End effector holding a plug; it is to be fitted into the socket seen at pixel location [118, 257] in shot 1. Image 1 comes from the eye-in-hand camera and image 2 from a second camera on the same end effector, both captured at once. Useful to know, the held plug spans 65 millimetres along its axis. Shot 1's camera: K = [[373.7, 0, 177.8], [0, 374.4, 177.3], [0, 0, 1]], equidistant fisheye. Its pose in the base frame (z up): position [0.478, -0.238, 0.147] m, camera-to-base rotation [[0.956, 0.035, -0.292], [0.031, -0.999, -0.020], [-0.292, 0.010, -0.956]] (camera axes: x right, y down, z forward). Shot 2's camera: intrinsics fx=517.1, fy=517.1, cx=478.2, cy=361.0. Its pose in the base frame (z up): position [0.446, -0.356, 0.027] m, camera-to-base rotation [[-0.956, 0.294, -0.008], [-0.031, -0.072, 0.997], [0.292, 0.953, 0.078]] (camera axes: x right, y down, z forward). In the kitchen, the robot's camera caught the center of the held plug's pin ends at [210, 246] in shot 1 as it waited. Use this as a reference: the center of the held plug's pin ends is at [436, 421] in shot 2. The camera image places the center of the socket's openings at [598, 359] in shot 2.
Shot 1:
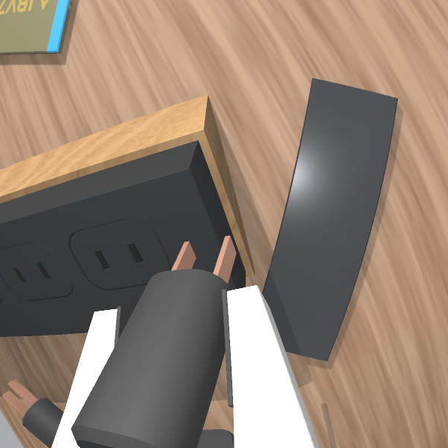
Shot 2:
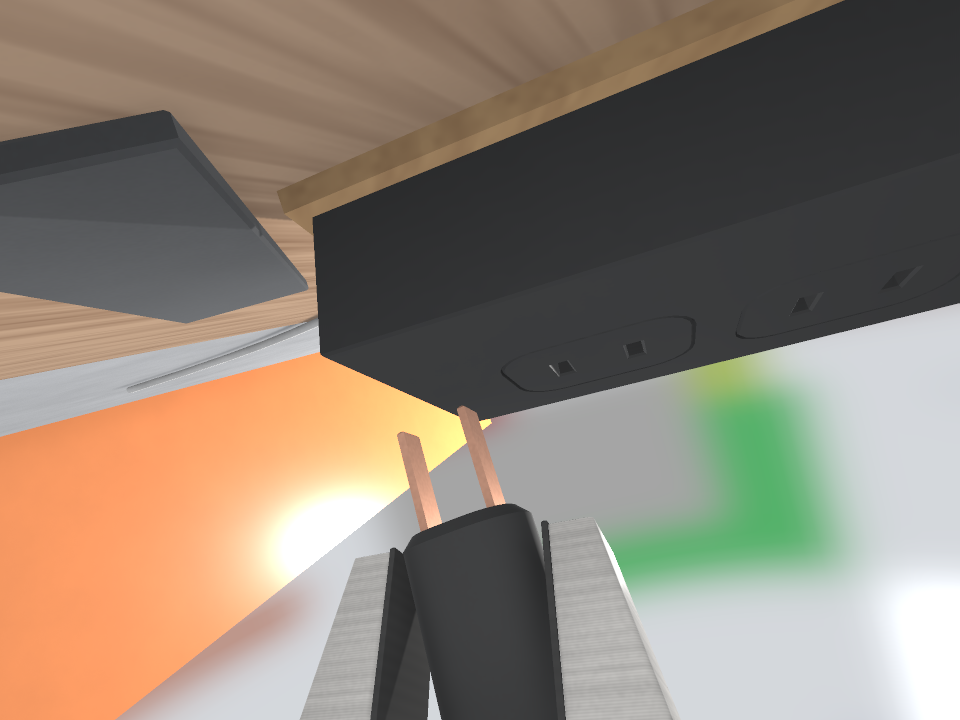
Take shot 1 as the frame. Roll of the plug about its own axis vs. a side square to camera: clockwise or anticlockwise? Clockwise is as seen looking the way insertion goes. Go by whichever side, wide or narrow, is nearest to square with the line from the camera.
Anticlockwise

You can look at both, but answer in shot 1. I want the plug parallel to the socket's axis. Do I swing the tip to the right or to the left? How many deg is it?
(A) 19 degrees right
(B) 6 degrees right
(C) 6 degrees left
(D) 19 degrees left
C

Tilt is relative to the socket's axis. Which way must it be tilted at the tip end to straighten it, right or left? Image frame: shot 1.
left

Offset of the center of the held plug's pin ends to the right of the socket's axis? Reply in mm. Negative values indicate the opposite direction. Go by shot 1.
25.8

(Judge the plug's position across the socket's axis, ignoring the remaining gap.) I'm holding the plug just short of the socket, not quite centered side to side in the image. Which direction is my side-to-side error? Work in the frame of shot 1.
Rightward.

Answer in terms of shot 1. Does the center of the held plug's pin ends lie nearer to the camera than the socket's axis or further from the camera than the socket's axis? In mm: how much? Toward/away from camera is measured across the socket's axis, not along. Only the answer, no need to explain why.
18.4 mm nearer

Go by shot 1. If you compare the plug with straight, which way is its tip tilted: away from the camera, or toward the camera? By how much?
Toward the camera, 6 degrees

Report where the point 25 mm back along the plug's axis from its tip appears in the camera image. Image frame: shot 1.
[186, 310]

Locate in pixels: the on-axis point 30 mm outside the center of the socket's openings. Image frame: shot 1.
[86, 323]

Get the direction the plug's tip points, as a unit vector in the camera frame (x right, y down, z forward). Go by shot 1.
[0.29, -0.47, 0.83]

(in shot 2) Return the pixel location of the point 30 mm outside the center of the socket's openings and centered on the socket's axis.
[644, 538]

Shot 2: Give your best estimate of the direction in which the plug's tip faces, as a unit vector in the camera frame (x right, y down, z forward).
[-0.29, -0.87, 0.40]

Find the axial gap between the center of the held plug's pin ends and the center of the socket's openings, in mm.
3.9

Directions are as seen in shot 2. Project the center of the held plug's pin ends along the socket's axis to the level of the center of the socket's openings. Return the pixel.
[434, 402]

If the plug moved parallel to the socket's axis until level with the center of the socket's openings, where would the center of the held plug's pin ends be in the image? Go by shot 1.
[211, 239]
